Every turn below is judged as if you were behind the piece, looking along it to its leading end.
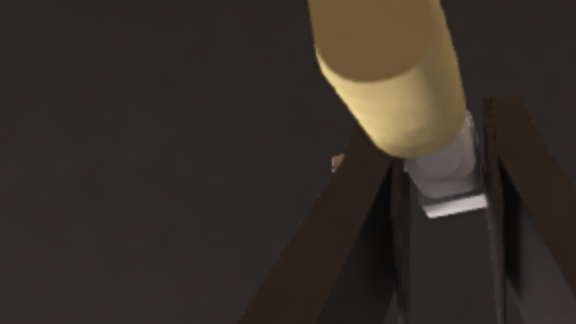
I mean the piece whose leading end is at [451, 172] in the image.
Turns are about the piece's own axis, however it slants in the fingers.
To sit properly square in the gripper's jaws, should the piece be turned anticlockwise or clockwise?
clockwise
